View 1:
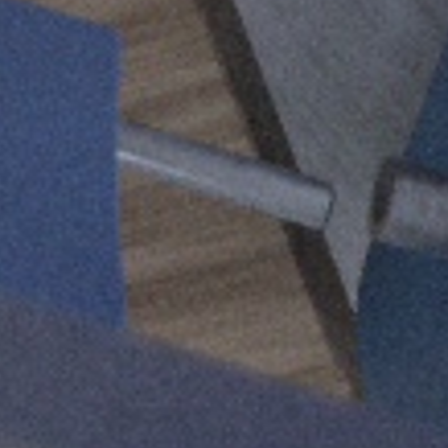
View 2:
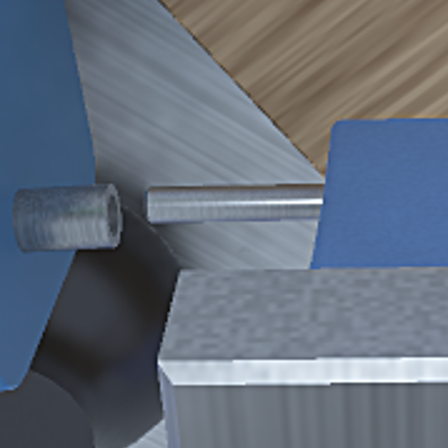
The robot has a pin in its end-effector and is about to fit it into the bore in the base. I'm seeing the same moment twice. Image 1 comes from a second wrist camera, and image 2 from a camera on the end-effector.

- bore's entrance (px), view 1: (381, 197)
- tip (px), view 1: (328, 207)
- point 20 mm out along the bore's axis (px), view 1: (173, 142)
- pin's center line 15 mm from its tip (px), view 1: (174, 158)
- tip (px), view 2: (146, 204)
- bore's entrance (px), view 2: (113, 215)
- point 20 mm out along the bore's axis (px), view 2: (273, 205)
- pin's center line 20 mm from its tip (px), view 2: (309, 202)
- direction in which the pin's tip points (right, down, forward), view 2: [-1.00, 0.02, 0.02]
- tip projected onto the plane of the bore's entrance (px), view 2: (109, 207)
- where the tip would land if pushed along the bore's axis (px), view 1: (377, 219)
